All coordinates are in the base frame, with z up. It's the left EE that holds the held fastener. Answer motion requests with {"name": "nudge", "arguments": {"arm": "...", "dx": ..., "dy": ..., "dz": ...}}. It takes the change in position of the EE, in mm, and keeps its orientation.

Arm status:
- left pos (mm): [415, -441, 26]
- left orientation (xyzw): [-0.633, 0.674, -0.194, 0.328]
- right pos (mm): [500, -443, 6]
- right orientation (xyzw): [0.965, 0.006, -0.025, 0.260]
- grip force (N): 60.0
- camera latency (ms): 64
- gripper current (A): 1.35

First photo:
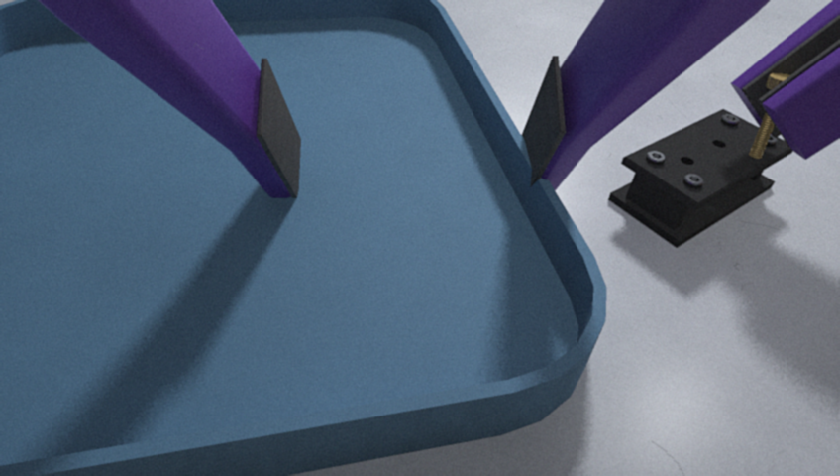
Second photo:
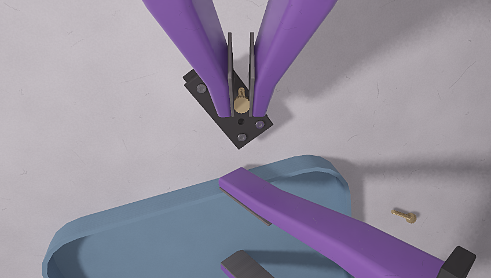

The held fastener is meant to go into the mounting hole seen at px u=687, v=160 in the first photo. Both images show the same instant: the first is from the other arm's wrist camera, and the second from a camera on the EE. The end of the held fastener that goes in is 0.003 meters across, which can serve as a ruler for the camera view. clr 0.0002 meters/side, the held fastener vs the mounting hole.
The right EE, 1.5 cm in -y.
{"name": "nudge", "arguments": {"arm": "right", "dx": 0, "dy": -15, "dz": 0}}
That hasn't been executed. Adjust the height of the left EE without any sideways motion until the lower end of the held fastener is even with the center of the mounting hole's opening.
{"name": "nudge", "arguments": {"arm": "left", "dx": 0, "dy": 0, "dz": -2}}
